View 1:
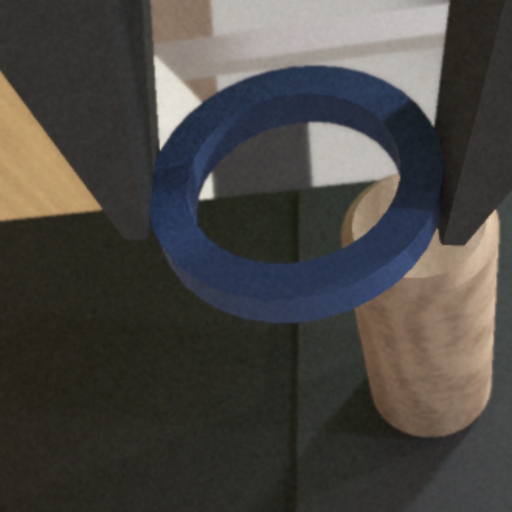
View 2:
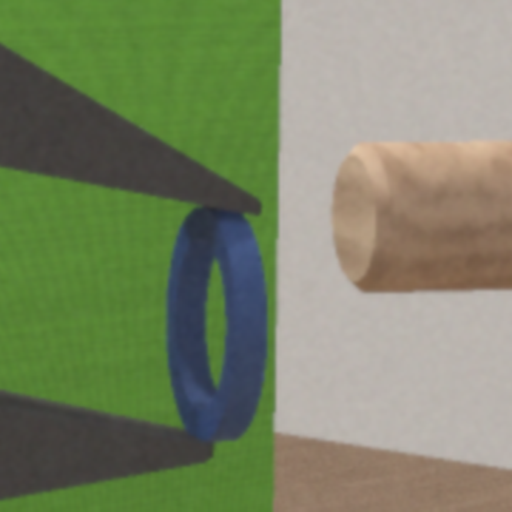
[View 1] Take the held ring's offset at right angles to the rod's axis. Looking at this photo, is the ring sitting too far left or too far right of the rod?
It's sitting too far left.
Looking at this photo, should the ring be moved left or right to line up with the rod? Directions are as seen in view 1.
It should be moved right.
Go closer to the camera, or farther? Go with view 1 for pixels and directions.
Farther.
